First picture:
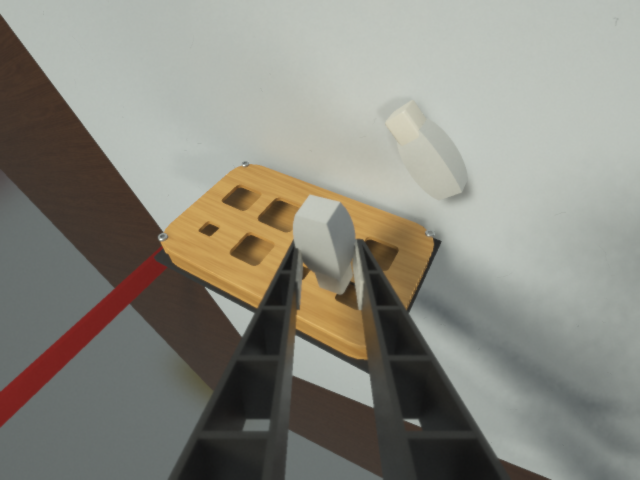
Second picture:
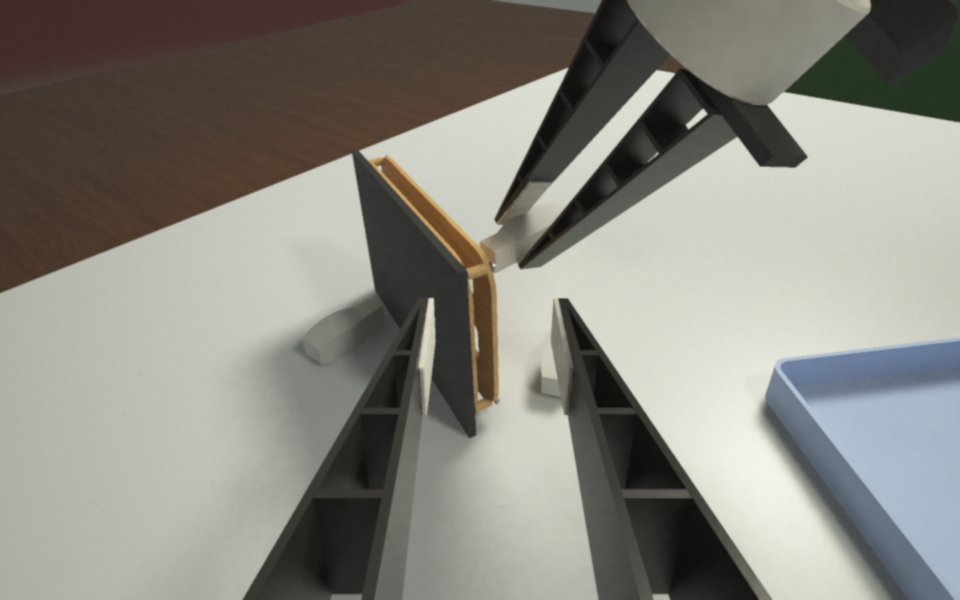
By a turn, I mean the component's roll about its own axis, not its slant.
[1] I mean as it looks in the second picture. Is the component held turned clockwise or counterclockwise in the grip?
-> Counterclockwise
